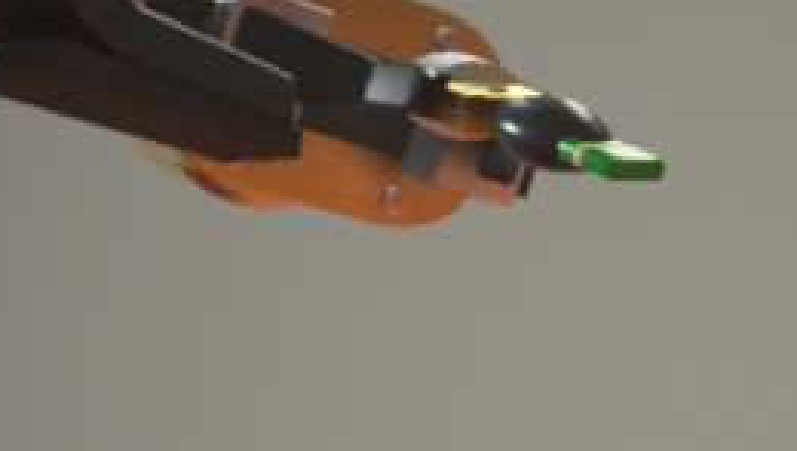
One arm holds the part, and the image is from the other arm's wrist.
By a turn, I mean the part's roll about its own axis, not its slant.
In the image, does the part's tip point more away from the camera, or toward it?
toward
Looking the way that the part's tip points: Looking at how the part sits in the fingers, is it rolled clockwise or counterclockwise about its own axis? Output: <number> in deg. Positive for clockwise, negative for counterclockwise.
17
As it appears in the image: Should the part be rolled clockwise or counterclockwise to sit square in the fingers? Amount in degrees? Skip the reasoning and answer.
17 degrees clockwise
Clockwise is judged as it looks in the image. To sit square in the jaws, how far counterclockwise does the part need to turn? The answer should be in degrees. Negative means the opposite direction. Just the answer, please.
-17
